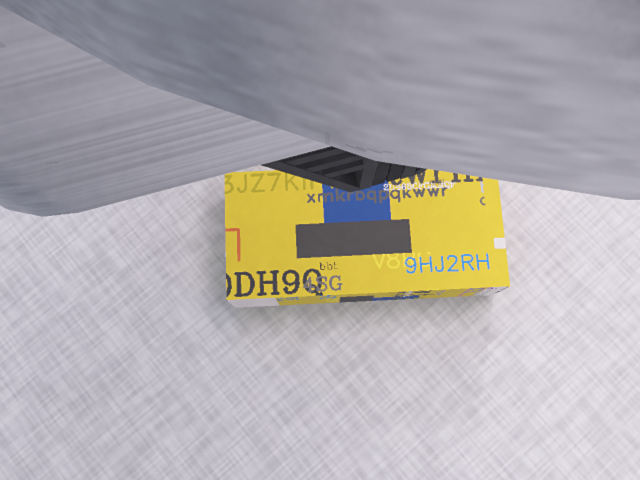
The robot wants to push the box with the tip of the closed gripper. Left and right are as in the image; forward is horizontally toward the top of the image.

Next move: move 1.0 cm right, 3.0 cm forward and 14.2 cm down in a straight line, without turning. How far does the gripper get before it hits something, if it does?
About 12.0 cm
